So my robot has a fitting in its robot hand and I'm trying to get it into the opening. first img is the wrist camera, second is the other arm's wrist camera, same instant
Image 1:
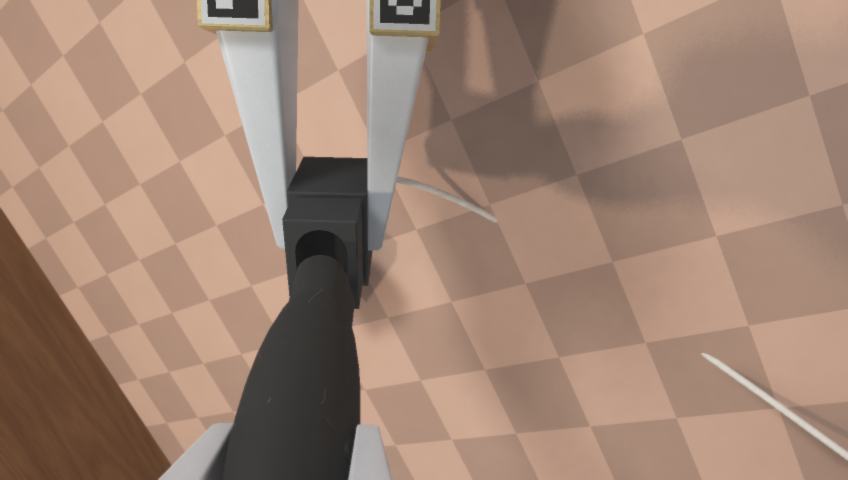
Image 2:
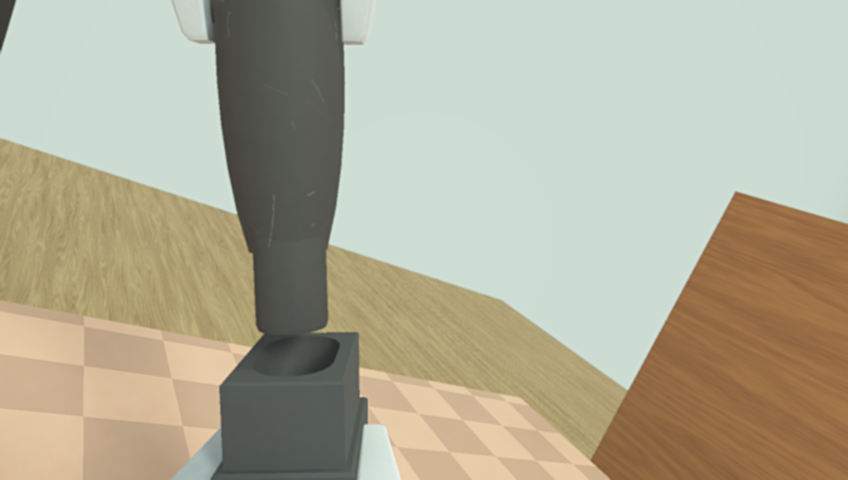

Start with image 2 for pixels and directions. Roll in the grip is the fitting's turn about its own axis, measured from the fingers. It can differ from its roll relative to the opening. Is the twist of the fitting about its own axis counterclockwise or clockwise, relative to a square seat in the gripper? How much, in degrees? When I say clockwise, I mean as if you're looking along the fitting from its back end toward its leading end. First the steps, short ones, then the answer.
Across its leading end, its midline runs from [257, 325] to [324, 319]
Square in the fingers, that would run from [258, 323] to [323, 321]
So it's rolled about 15° counterclockwise
Answer: Counterclockwise, 15 degrees

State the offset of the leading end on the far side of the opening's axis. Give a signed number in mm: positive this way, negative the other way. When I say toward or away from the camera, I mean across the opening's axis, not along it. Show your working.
Image 2: leading end at [291, 322], opening at [298, 353]
Image 1: leading end at [326, 286], opening at [322, 266]
Let g be the gap along the axis, d the offset away from image 2's camera, and s the offset to the right in image 2
s ≈ -1.1 mm
In image 2 it looks 5.7 mm out along the axis: 0.95 g + 0.31 d = 5.7
In image 1 it looks 4.6 mm out along the axis: 0.53 g + 0.75 d + 0.39 s = 4.6
Solving: g = 5.0 mm, d = 3.2 mm
Answer: 3.2

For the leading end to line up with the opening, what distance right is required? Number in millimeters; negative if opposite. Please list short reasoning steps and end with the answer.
Leading end at [291, 322], opening at [298, 353]
Gap along the axis ≈ 4.9 mm
Pushed straight in, it lands at [292, 348]
Its miss has a component of 6.3 px left
Scale that way ≈ 5.76 px/mm
Offset = 6.3 / 5.76 = 1.1 mm
Answer: 1.1

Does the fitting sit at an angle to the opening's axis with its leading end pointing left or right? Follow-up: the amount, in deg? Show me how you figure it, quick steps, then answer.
Leading end at [291, 322]
50 mm back along its center line: [280, 37]
If it were straight, that would be at [283, 33]
The difference has a component of 3.1 px left
At about 6.03 px/mm, that's 3.1 / 6.03 = 0.5 mm
Its back end leans asin(0.5 / 50) = 1° that way, so its leading end points right
Answer: Right, 1 degree

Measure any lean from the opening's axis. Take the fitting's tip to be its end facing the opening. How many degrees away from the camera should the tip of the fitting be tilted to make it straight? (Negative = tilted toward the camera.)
3°

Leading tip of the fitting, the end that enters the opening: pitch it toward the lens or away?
Away

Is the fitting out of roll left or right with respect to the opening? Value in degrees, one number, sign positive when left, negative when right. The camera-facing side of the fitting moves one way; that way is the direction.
-15

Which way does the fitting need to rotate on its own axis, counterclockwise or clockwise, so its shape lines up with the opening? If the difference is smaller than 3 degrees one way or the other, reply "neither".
Clockwise

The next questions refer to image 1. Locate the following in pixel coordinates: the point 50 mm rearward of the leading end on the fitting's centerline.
[297, 445]

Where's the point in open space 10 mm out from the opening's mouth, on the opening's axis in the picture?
[316, 287]

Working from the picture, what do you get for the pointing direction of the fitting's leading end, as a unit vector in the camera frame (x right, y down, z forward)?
[-0.04, -0.52, 0.85]

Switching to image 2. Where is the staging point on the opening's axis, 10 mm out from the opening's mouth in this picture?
[297, 298]

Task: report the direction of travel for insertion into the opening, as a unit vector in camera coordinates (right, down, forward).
[0.00, 0.99, 0.13]

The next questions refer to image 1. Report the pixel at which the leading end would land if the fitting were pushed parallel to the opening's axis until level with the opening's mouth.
[329, 276]
